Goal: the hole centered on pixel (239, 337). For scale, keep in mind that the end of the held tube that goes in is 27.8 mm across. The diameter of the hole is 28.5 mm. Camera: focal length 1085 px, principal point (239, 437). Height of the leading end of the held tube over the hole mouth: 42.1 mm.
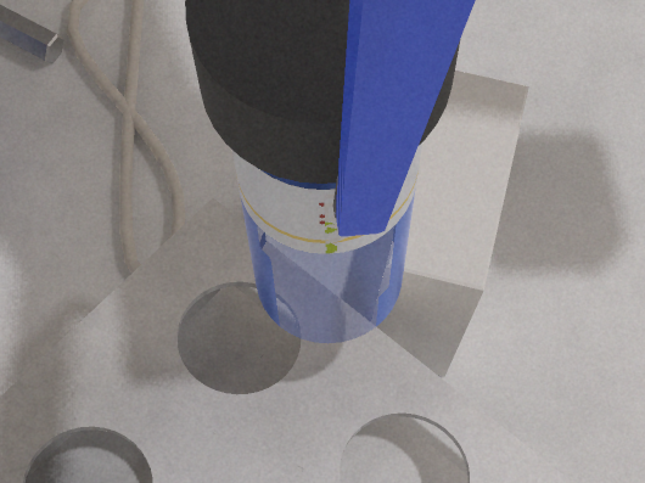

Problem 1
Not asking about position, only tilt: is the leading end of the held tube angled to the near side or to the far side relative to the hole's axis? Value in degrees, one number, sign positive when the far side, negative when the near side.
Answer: 5.1

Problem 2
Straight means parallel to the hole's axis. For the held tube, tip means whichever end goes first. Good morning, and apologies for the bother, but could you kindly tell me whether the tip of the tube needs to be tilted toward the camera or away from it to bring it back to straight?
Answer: Toward

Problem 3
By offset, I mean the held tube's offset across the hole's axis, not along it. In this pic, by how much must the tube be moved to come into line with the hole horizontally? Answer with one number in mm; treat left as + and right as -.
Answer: +17.5 mm

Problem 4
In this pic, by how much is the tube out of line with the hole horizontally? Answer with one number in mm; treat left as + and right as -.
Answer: -17.5 mm

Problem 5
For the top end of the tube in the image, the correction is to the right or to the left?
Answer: right

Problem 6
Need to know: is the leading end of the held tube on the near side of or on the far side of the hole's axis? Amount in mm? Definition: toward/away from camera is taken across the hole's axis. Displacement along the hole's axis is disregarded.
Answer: Near side, 5.9 mm

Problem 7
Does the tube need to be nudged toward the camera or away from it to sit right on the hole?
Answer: Away from it
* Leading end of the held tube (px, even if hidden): (328, 276)
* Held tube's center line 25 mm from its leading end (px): (327, 215)
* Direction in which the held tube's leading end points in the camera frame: [0.09, 0.27, 0.96]
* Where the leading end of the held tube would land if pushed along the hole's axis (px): (313, 366)
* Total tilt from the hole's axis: 6.9°
